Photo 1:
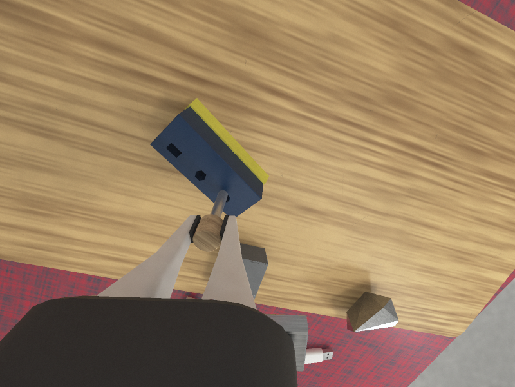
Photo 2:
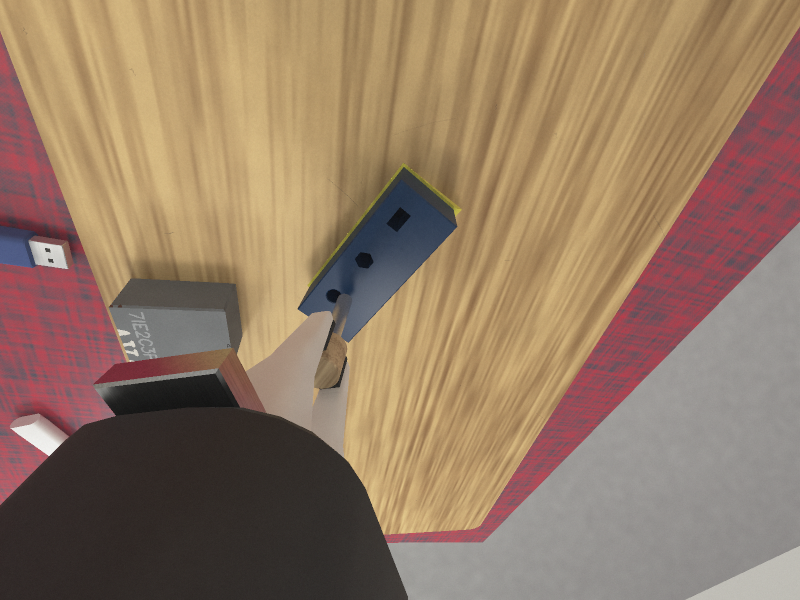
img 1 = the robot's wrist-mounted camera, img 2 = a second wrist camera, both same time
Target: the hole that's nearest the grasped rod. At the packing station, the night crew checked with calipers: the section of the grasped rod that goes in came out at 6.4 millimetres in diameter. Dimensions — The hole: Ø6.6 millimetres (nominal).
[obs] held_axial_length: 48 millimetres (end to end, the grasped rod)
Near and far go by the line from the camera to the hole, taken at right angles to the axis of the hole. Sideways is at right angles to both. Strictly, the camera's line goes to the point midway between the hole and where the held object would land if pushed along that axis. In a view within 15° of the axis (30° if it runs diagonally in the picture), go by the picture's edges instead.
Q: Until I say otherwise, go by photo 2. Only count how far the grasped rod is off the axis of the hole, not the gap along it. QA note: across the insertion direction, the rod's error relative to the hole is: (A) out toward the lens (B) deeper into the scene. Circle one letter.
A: A
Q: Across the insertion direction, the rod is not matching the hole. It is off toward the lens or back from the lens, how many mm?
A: Toward the lens, 3.0 mm.
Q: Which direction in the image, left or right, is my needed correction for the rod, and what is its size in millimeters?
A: Left, 5.0 mm
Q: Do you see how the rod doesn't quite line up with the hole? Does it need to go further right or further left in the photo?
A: It needs to go further left.
